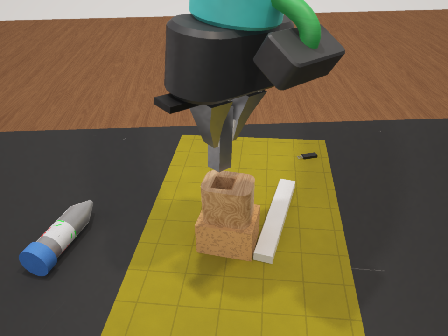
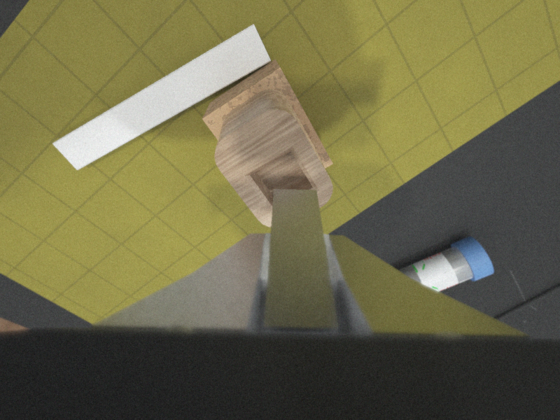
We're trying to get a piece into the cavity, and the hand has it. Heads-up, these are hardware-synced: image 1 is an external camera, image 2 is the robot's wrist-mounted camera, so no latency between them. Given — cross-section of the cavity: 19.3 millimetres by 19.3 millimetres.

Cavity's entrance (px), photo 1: (223, 181)
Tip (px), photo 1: (219, 167)
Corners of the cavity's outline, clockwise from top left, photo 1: (215, 174), (235, 177), (230, 189), (210, 186)
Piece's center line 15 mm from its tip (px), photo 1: (219, 152)
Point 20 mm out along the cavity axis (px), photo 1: (222, 163)
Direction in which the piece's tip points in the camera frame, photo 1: [-0.02, 0.88, 0.47]
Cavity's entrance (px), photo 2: (282, 183)
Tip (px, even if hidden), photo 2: (294, 206)
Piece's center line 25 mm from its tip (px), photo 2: (295, 250)
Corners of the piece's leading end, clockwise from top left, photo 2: (276, 189), (314, 190), (311, 221), (275, 221)
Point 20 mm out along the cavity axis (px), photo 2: (287, 207)
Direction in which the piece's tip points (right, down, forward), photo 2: [0.02, -0.54, 0.84]
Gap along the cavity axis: 17.0 mm
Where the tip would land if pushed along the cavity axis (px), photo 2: (289, 185)
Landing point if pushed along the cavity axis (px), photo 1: (219, 182)
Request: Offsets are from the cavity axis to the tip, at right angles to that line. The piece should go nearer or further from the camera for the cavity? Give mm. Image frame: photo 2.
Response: Nearer, 1.8 mm.
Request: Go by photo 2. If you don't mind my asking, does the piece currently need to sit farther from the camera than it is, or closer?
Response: closer
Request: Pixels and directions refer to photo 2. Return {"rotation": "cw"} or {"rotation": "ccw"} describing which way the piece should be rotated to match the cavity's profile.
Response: {"rotation": "ccw"}
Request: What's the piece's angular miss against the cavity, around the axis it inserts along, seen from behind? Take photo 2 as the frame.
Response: 31.4 degrees clockwise
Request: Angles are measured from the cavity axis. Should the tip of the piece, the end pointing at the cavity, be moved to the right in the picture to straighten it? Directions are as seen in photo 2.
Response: No
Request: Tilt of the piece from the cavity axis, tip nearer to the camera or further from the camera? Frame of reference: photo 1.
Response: Nearer
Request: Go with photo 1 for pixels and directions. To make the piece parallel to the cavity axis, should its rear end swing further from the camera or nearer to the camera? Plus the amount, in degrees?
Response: 5.3° nearer
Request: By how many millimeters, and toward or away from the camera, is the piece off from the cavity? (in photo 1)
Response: 1.2 mm toward the camera.
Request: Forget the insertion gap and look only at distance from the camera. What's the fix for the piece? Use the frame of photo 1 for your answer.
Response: Move it away from the camera.
